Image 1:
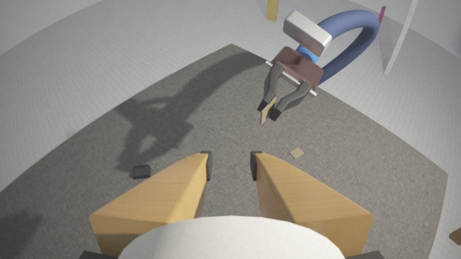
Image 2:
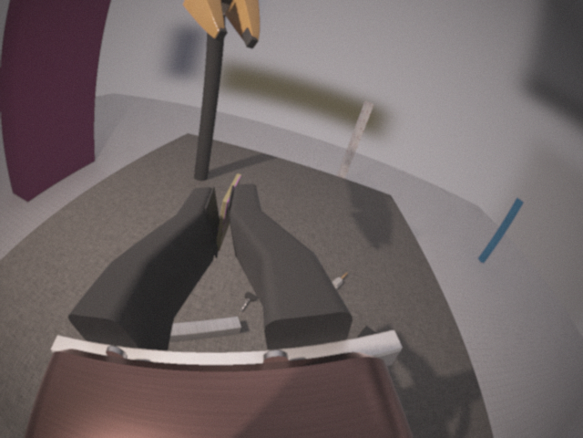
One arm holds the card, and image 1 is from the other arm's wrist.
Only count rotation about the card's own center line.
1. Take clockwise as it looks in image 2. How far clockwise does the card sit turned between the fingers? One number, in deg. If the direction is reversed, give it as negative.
17
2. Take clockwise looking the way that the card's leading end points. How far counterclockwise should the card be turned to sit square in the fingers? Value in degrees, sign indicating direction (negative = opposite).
17
